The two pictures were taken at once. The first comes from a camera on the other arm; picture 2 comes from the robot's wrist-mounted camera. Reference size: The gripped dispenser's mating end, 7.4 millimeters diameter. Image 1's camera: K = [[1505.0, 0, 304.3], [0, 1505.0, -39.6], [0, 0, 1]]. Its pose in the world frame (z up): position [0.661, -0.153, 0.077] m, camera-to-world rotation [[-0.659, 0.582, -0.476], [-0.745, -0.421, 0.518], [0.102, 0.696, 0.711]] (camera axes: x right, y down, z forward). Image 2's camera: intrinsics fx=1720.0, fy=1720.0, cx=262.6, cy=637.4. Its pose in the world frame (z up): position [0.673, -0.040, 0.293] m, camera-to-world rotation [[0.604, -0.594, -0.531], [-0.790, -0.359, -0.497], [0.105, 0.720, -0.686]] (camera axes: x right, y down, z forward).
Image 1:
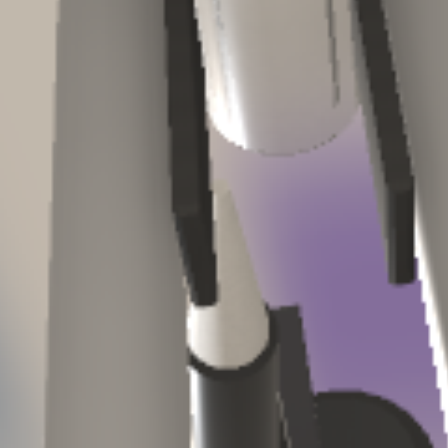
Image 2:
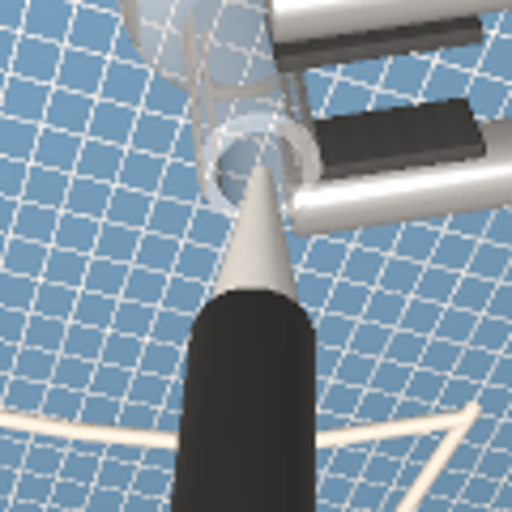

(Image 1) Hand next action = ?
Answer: Tilt the gripped dispenser's tail end 4° right and 6° to the near side, pivoting on its tip. Move the gripped dispenser 5.7 mm right. Then slide it straight in.
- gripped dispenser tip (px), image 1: (219, 187)
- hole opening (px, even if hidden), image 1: (284, 94)
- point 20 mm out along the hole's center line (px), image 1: (302, 248)
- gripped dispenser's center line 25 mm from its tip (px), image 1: (227, 327)
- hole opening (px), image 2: (259, 172)
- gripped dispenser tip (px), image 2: (262, 173)
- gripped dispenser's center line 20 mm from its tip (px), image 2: (255, 298)
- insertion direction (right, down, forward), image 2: [-0.08, -0.70, 0.71]
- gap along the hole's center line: 10.2 mm
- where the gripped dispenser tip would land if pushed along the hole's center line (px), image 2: (253, 113)
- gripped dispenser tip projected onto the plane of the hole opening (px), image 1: (204, 104)
